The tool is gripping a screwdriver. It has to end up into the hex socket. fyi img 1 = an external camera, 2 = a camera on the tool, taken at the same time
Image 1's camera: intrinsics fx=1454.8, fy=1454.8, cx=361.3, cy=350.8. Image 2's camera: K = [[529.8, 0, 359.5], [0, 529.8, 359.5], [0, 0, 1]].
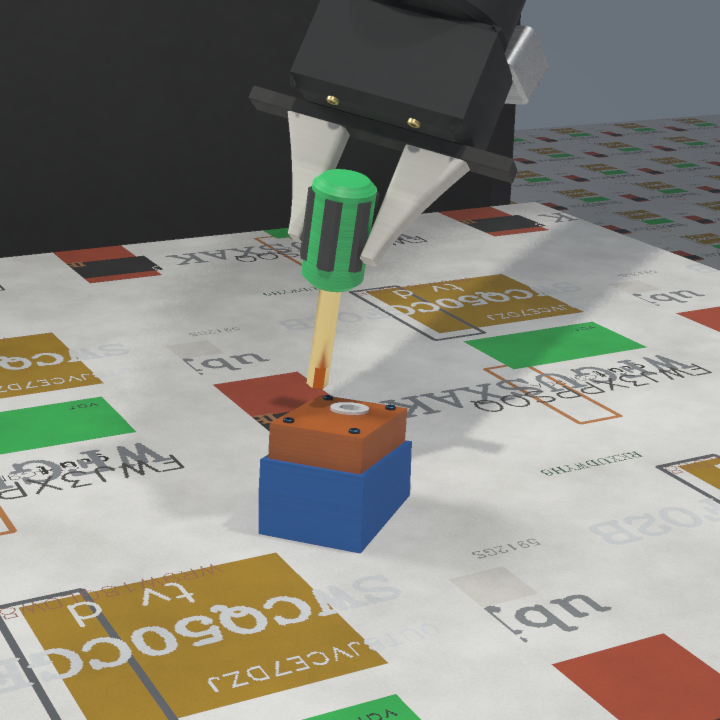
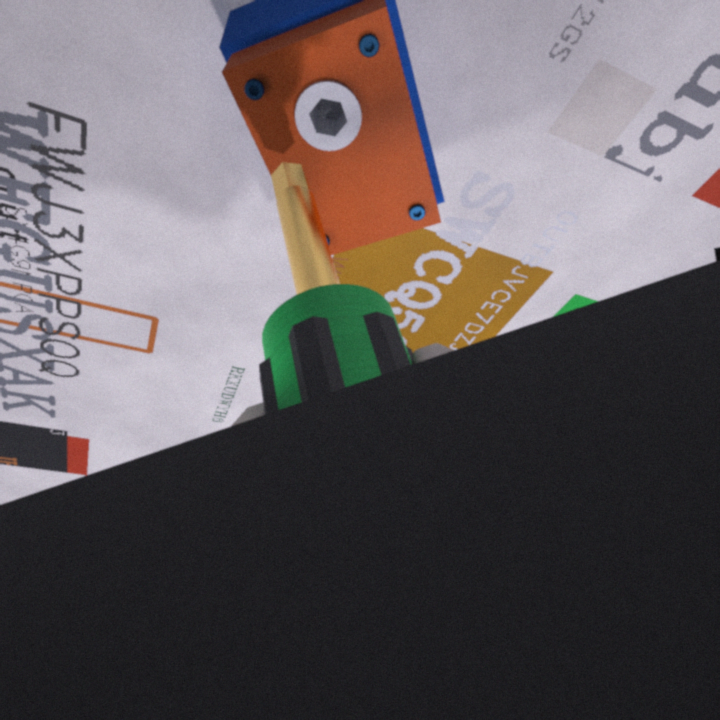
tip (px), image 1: [317, 385]
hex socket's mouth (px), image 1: [349, 407]
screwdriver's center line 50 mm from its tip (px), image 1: [332, 272]
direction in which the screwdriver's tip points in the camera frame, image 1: [-0.13, 0.88, 0.46]
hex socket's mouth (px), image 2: [328, 117]
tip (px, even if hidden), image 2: [288, 176]
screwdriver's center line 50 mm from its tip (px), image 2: [330, 336]
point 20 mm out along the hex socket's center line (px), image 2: [325, 153]
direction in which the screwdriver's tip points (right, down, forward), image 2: [-0.23, -0.78, 0.58]
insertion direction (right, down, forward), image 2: [-0.01, -0.70, 0.72]
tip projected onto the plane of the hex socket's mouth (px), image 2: [291, 160]
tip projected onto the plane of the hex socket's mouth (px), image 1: [315, 406]

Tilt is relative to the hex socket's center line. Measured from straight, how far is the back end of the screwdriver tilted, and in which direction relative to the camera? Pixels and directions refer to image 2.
6.3°, away from the camera

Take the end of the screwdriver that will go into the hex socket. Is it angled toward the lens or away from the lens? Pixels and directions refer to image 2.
Toward the lens

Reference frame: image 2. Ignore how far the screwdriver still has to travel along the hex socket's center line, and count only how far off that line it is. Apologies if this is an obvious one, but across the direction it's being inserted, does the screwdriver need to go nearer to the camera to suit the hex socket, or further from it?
nearer

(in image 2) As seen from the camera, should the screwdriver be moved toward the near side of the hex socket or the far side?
near

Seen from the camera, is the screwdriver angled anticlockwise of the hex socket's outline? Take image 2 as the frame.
No

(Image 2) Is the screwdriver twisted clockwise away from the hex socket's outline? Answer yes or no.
Yes

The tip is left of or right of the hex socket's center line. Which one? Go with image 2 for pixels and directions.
left

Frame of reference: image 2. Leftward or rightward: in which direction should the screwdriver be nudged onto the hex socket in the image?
Rightward

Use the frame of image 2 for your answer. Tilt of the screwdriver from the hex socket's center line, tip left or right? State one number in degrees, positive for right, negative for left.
-14.3

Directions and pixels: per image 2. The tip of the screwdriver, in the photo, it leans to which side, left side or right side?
left
